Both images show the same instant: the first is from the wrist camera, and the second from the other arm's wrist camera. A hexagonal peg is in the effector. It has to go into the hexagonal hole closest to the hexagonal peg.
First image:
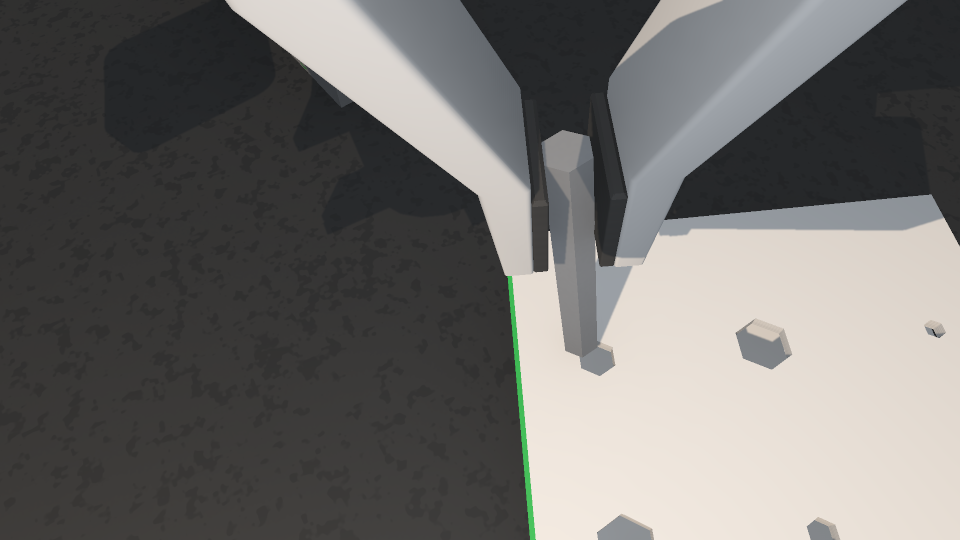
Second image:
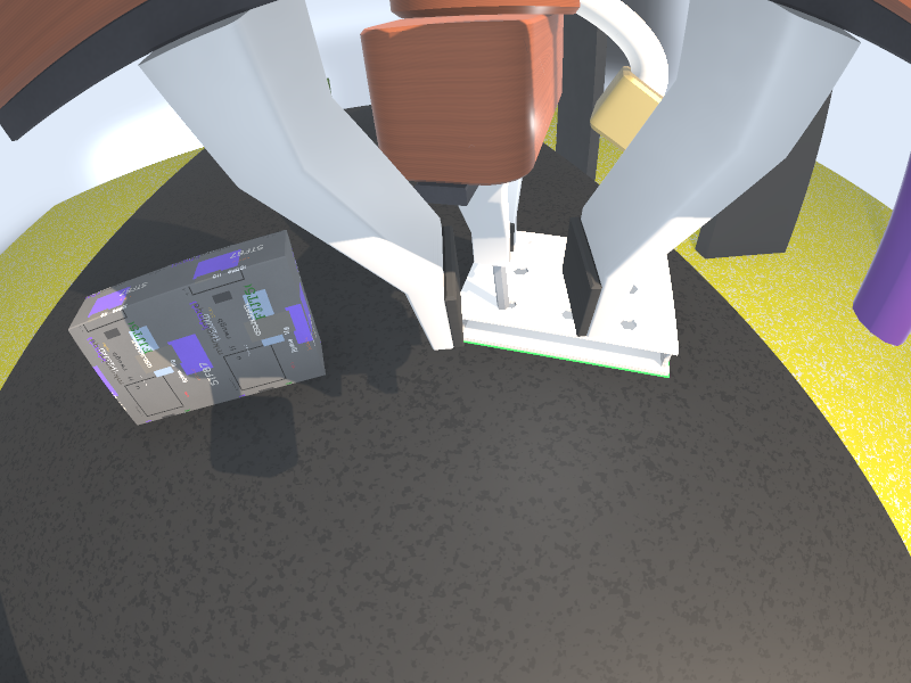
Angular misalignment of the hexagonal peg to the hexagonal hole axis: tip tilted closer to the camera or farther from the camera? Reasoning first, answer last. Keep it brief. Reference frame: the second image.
Tip at (503, 305)
20 mm back along its center line: (500, 280)
If it were straight, that would be at (503, 278)
The difference has a component of 1.5 px closer to the camera
At about 1.16 px/mm, that's 1.5 / 1.16 = 1.3 mm
Its tail end leans asin(1.3 / 20) = 4° that way, so its tip points farther from the camera
Final answer: Farther

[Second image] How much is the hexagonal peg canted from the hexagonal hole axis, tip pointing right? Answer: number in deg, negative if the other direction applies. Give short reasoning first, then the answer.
Tip at (503, 305)
20 mm back along its center line: (500, 280)
If it were straight, that would be at (503, 278)
The difference has a component of 2.9 px left
At about 1.84 px/mm, that's 2.9 / 1.84 = 1.6 mm
Its tail end leans asin(1.6 / 20) = 5° that way, so its tip points right
Final answer: 5

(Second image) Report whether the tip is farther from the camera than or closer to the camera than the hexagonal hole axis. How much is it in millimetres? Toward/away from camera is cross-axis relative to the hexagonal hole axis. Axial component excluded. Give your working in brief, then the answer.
The second image: tip at (503, 305), hexagonal hole at (510, 304)
The first image: tip at (580, 341), hexagonal hole at (596, 357)
Let g be the gap along the axis, d the offset away from the second image's camera, and s the offset to the right in the second image
s ≈ -4.1 mm
In the second image it looks -1.1 mm out along the axis: 0.74 g + 0.68 d + 0.01 s = -1.1
In the first image it looks -3.9 mm across the axis (right is positive): 0.86 d + 0.51 s = -3.9
Solving: g = 0.5 mm, d = -2.1 mm
Final answer: Closer, 2.1 mm
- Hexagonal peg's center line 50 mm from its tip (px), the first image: (567, 174)
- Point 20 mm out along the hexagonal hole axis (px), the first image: (605, 315)
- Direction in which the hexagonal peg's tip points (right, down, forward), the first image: [0.17, 0.54, 0.83]
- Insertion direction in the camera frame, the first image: [0.09, 0.49, 0.87]
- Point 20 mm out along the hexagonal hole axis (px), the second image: (511, 277)
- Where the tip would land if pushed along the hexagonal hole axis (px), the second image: (503, 306)
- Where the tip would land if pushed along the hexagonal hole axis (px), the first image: (579, 341)

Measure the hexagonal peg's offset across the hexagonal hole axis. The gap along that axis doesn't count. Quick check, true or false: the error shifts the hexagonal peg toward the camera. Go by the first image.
False

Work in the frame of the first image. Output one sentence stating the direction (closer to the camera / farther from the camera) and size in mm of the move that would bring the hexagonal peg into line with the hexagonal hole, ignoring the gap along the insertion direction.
Move it 2.6 mm closer to the camera.
